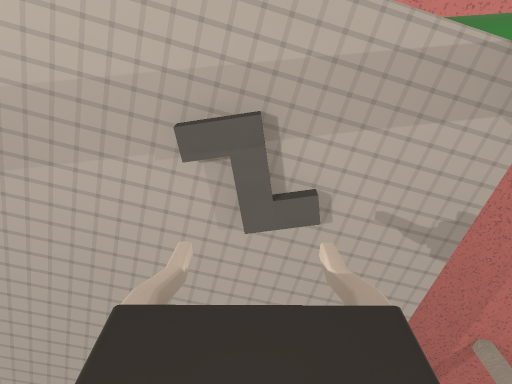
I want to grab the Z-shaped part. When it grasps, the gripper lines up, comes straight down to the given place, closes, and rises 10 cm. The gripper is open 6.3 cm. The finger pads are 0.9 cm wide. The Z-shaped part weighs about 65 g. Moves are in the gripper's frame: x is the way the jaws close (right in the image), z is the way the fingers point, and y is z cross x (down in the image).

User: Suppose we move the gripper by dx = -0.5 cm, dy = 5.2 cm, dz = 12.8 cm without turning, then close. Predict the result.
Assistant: A finger hits the Z-shaped part on the way in.

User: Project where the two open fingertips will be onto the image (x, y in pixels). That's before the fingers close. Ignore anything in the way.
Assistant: (215, 213) and (284, 213)

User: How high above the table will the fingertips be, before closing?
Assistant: 0.6 cm
